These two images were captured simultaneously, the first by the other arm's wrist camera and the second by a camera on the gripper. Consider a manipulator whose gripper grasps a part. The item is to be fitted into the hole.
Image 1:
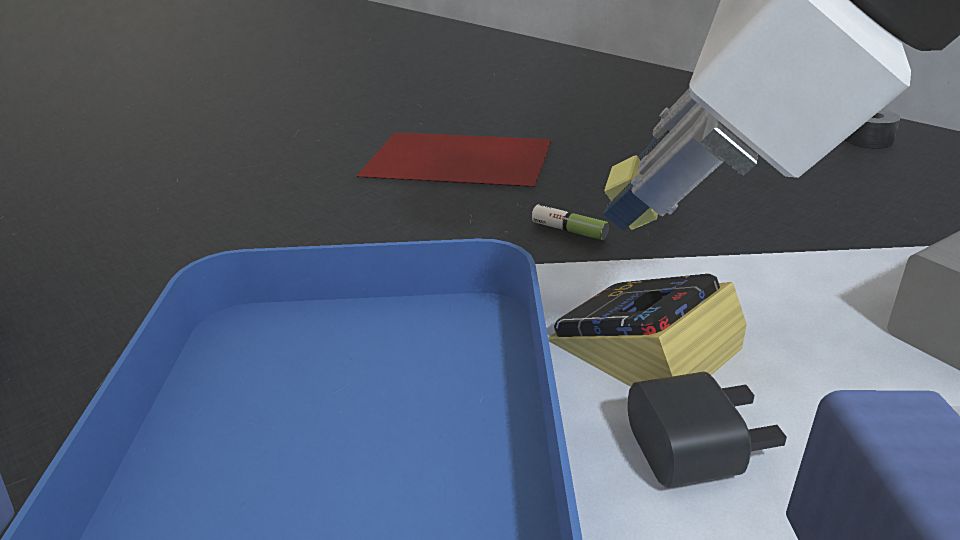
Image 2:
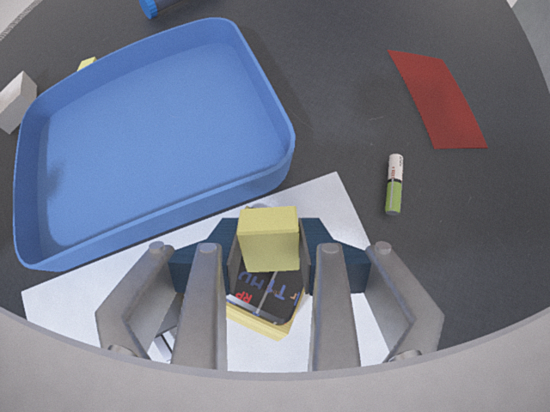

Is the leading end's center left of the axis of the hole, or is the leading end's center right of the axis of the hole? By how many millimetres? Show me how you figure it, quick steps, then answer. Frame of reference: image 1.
Leading end at [647, 212], hole at [645, 300]
Gap along the axis ≈ 35.2 mm
Pushed straight in, it lands at [675, 292]
Its miss has a component of 30.3 px right
Scale that way ≈ 2.48 px/mm
Offset = 30.3 / 2.48 = 12.2 mm
Final answer: right, 12.2 mm

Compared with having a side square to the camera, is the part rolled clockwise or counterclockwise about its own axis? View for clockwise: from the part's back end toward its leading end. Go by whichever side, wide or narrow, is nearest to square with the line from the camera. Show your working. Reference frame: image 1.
Across its leading end, its midline runs from [636, 217] to [659, 207]
Square to the camera, that would run from [636, 219] to [658, 205]
So it's rolled about 23° clockwise
Final answer: clockwise

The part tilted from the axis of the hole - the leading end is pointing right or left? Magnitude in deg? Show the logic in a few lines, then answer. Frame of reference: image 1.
Leading end at [647, 212]
20 mm back along its center line: [621, 174]
If it were straight, that would be at [631, 165]
The difference has a component of 12.4 px left
At about 2.6 px/mm, that's 12.4 / 2.6 = 4.8 mm
Its back end leans asin(4.8 / 20) = 14° that way, so its leading end points right
Final answer: right, 14°

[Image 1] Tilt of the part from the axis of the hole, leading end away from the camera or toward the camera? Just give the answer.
away

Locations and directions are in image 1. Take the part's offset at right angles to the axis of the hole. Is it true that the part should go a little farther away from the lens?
Yes

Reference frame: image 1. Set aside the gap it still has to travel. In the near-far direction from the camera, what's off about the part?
It's too near the camera.

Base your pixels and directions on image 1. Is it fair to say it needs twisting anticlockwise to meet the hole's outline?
No
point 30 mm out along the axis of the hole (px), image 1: [622, 233]
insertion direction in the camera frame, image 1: [0.36, 0.92, 0.16]
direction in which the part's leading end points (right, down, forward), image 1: [0.59, 0.73, 0.35]
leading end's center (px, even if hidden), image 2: [273, 259]
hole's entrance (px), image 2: [251, 270]
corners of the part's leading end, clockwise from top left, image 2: [250, 249], [295, 247], [297, 269], [249, 271]
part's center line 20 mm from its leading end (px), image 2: [267, 220]
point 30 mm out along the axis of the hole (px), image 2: [263, 239]
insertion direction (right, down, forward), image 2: [-0.25, 0.64, 0.73]
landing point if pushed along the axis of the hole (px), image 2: [255, 292]

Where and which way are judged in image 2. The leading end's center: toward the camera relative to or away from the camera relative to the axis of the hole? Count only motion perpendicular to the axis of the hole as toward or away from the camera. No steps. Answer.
toward

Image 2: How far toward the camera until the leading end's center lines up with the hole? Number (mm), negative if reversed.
-10.4
